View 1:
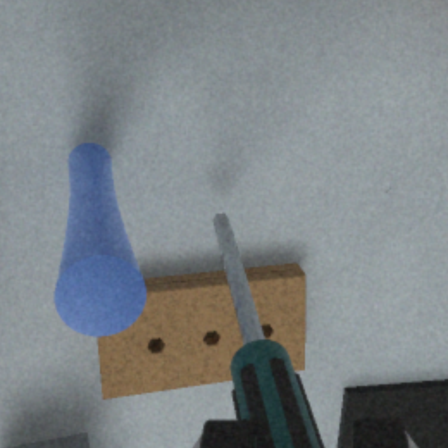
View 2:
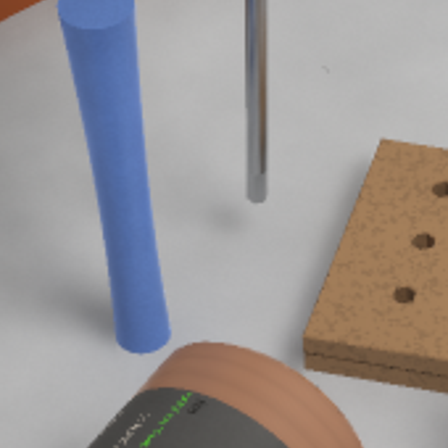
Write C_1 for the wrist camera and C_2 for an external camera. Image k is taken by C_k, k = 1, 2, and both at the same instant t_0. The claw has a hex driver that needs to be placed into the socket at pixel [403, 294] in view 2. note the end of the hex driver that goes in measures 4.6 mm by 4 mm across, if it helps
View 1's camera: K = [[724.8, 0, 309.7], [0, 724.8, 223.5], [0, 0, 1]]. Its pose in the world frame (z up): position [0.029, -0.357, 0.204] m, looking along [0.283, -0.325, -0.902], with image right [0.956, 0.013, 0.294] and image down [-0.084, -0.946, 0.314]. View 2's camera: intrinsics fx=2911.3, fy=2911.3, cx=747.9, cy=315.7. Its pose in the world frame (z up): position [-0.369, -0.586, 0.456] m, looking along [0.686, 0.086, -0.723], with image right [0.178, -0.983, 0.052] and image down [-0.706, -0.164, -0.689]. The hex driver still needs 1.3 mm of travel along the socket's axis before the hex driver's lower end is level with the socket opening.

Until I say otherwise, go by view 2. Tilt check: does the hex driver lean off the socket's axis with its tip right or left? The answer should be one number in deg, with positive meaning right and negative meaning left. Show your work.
Tip at [257, 197]
50 mm back along its center line: [256, 38]
If it were straight, that would be at [240, 21]
The difference has a component of 15.3 px right
At about 4.97 px/mm, that's 15.3 / 4.97 = 3.1 mm
Its back end leans asin(3.1 / 50) = 4° that way, so its tip points left
Answer: -4
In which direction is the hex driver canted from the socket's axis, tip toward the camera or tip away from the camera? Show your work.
Tip at [257, 197]
50 mm back along its center line: [256, 38]
If it were straight, that would be at [240, 21]
The difference has a component of 16.4 px toward the camera
At about 3.21 px/mm, that's 16.4 / 3.21 = 5.1 mm
Its back end leans asin(5.1 / 50) = 6° that way, so its tip points away from the camera
Answer: away
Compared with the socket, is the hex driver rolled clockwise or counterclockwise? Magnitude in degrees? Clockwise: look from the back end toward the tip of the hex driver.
Can't tell exactly from this view: somewhere between 5° clockwise and 23° counterclockwise. A closer look or another angle would help.
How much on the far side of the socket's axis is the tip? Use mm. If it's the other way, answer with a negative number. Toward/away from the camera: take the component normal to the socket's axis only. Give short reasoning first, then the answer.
View 2: tip at [257, 197], socket at [403, 294]
View 1: tip at [220, 219], socket at [156, 345]
Let g be the gap along the axis, d the offset away from view 2's camera, and s the offset to the right in view 2
s ≈ -29.4 mm
In view 2 it looks 22.5 mm out along the axis: 0.7 g + 0.72 d + 0.02 s = 22.5
In view 1 it looks 24.8 mm across the axis (right is positive): 0.98 d + 0.19 s = 24.8
Solving: g = 1.1 mm, d = 31.0 mm
Answer: 31.0
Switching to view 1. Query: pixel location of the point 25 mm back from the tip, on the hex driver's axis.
[231, 259]
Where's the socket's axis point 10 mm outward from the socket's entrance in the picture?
[159, 362]
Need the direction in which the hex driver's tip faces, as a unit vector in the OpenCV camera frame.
[-0.22, -0.41, 0.89]
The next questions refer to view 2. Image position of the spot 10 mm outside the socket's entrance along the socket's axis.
[401, 260]
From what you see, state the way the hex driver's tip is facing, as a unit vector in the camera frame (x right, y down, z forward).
[-0.13, 0.62, 0.78]
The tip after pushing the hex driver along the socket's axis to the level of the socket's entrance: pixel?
[257, 201]
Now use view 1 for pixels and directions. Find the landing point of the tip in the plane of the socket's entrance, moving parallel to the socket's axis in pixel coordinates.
[220, 218]
